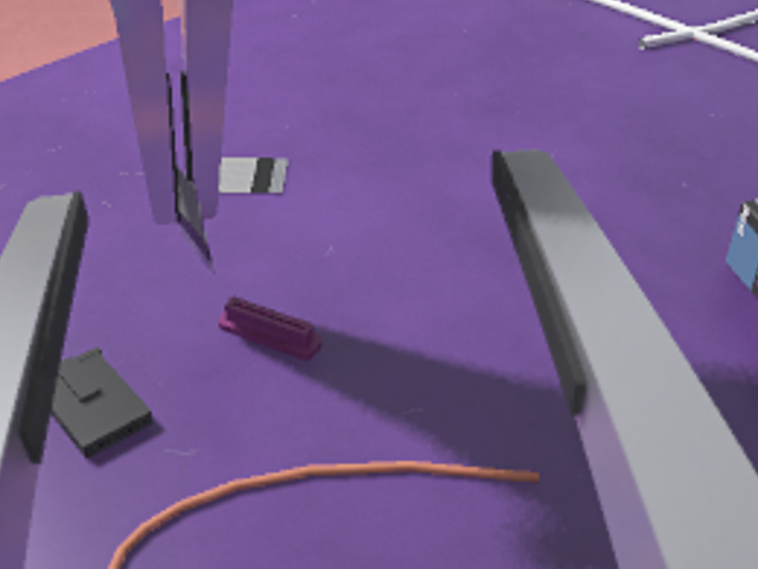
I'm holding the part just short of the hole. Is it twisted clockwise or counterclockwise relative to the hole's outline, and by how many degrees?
Clockwise, 32 degrees.

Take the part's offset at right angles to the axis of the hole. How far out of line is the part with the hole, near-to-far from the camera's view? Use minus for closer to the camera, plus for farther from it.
+16.4 mm

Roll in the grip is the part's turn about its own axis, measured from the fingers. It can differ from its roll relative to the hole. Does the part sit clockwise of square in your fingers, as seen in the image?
No

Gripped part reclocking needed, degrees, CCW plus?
-16°

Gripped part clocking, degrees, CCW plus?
+16°

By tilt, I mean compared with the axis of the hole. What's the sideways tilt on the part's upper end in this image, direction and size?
Left, 5°

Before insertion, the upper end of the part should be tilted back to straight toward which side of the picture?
Right

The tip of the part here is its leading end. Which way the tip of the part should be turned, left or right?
It should be turned to the left.

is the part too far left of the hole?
yes

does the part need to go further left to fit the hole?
no
